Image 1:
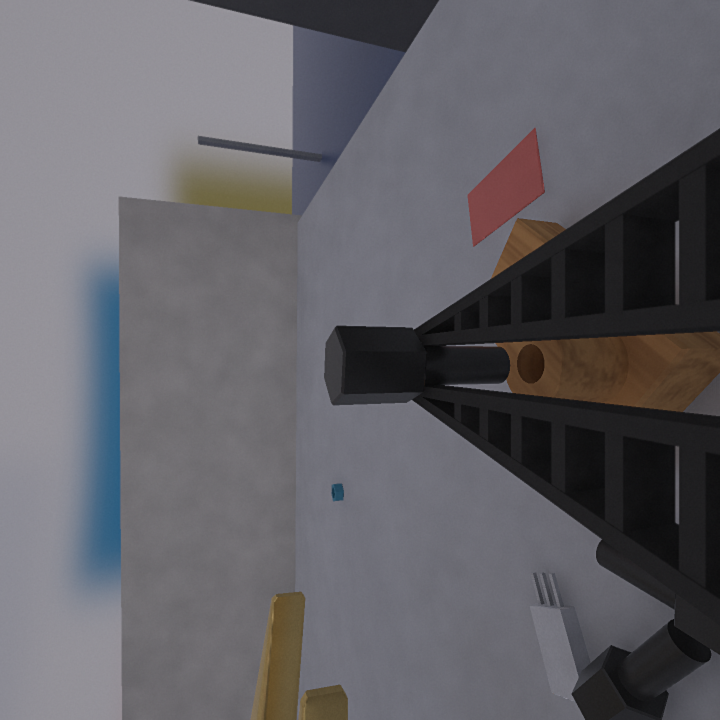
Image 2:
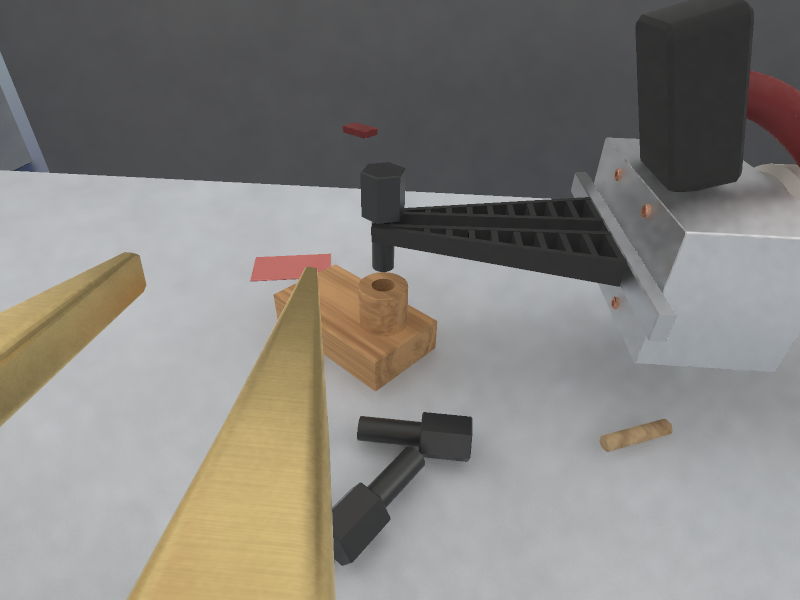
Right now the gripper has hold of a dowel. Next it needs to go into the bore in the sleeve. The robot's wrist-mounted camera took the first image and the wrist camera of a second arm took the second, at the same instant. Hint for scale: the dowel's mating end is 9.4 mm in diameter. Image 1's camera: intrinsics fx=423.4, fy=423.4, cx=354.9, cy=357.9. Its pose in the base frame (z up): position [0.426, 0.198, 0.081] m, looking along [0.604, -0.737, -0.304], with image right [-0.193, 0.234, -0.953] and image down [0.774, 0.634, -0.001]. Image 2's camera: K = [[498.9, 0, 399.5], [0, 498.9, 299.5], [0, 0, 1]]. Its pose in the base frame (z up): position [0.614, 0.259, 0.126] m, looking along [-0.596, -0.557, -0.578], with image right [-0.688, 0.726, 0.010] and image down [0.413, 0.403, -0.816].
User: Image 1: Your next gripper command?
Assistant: It's lined up and straight, so guide it straight in.
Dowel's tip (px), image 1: [497, 365]
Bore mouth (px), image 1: [530, 363]
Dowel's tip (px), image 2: [383, 266]
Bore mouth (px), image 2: [383, 285]
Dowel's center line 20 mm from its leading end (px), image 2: [383, 224]
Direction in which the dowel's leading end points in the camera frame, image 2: [-0.02, 0.82, 0.58]
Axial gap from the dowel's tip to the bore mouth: 10 mm
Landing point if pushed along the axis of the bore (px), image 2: [383, 285]
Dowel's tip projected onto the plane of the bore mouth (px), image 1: [530, 364]
